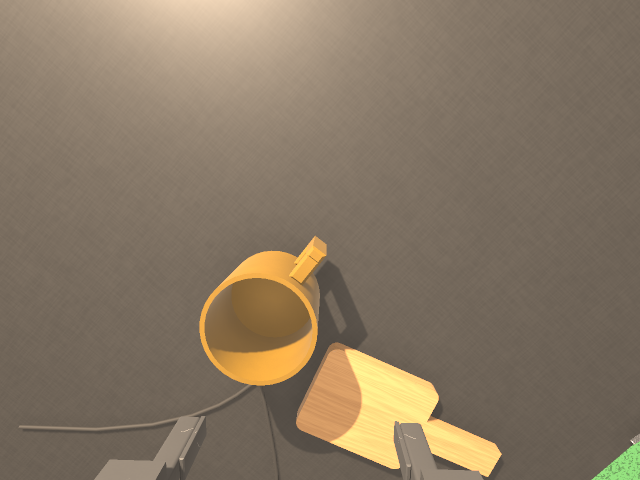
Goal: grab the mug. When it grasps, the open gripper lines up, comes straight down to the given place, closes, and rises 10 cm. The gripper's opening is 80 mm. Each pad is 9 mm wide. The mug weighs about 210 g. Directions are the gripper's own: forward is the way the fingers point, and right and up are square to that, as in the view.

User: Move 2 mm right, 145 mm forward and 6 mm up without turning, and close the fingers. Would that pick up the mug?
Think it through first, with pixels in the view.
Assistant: Open fingertips: (264, 303) and (365, 305)
Their height above the table: 40 mm
Way in: clear.
The fingers overlap it by 40 mm from their tips.
Width at the pads: 4 mm
Once gripped, the pads press on it about 10° from head-on.
Weight: about 210 g
Center of mass: (272, 302), 35 mm horizontally from the middle of where it's gripped
The pads can hold that.
Answer: Yes

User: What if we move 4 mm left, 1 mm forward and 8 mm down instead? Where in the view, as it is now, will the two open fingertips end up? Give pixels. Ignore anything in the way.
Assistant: (199, 440) and (384, 445)

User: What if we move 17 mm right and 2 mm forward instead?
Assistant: (247, 423) and (433, 428)
